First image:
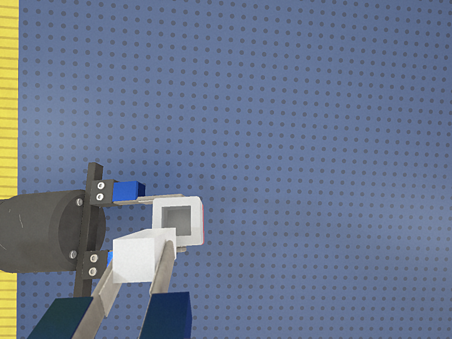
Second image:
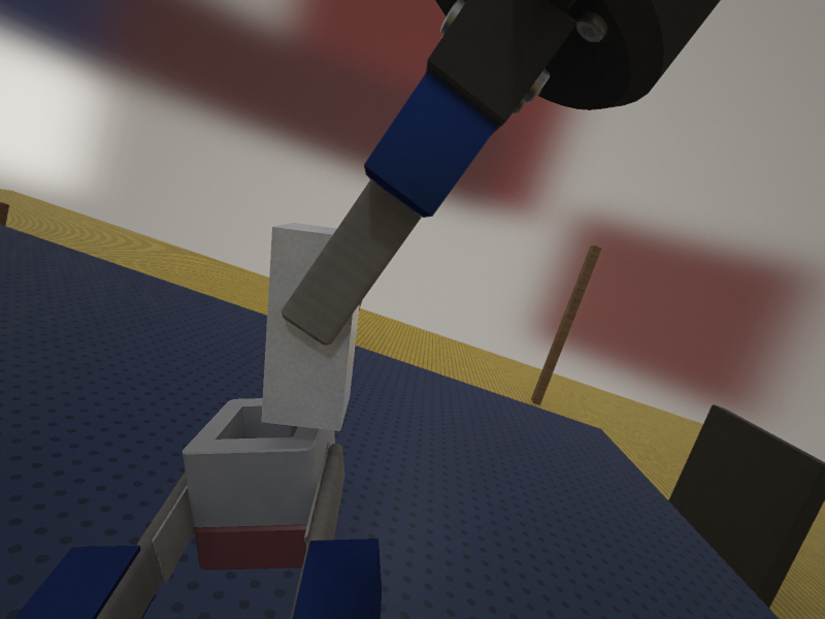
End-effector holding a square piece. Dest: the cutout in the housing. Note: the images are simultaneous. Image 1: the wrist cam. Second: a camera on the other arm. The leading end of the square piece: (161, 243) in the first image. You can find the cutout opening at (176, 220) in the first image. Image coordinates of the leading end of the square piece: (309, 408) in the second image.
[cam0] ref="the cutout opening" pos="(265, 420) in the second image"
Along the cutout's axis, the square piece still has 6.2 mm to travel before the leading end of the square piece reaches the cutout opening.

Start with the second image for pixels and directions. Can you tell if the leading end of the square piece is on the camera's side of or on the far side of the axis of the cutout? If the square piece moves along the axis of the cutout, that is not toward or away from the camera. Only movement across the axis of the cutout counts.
Camera's side
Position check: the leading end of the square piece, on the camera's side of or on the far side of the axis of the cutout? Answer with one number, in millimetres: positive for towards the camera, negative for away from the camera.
10.8
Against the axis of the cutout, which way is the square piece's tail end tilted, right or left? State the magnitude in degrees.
Right, 8°
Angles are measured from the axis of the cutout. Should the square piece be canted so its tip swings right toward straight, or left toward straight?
Right
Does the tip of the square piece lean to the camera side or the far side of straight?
It leans to the far side, by 4°.
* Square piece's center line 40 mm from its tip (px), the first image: (135, 259)
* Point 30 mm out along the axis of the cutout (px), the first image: (165, 215)
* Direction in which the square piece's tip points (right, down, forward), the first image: [0.03, 0.13, 0.99]
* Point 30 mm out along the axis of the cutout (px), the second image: (253, 304)
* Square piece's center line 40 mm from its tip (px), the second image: (323, 238)
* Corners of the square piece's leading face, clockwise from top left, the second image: (282, 389), (349, 397), (340, 431), (261, 422)
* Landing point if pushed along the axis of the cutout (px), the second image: (311, 433)
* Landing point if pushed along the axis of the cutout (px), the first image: (163, 243)
